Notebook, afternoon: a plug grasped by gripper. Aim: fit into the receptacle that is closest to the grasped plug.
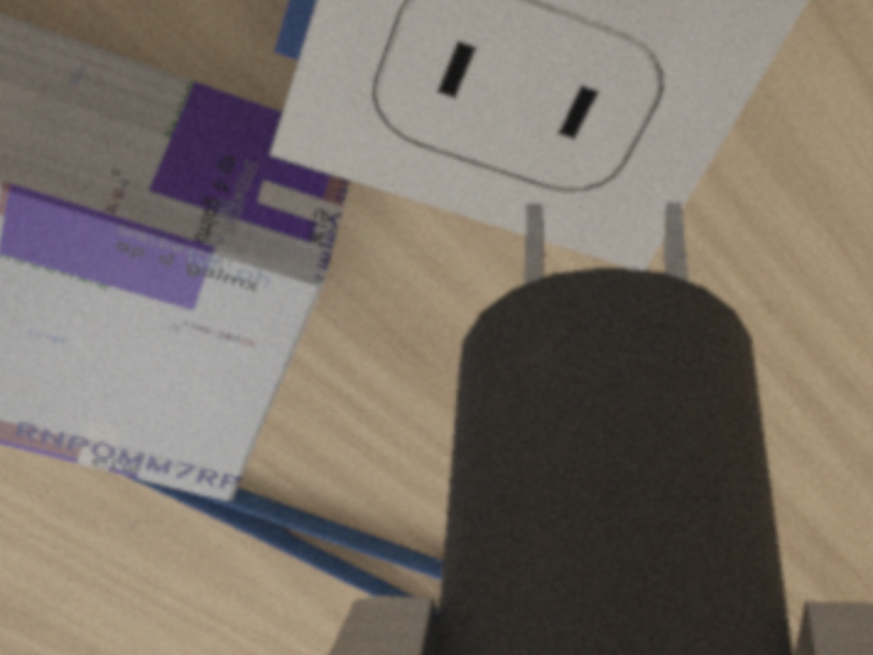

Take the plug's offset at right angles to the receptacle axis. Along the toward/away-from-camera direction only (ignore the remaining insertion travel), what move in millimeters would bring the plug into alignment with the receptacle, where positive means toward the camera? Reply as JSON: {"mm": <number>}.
{"mm": 3.2}
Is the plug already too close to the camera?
No
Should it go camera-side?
Yes.
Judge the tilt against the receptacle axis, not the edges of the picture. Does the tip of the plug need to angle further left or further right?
Further right
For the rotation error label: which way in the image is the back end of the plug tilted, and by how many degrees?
Right, 3°
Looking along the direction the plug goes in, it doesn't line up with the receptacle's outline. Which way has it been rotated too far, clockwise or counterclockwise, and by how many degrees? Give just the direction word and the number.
counterclockwise 22
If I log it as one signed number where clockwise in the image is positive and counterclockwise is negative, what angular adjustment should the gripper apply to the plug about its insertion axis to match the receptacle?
22°
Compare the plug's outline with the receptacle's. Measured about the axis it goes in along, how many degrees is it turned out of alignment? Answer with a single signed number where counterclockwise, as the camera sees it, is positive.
+22 degrees
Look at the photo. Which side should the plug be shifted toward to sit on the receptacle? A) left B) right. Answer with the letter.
A
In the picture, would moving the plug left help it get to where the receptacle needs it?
Yes
